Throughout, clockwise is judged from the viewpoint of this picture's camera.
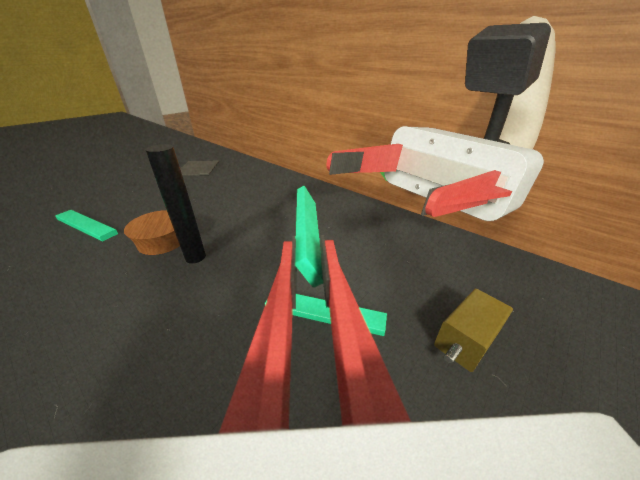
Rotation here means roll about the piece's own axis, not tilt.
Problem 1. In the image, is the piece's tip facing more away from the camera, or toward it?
Away

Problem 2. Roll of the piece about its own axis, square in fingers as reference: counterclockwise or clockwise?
Counterclockwise
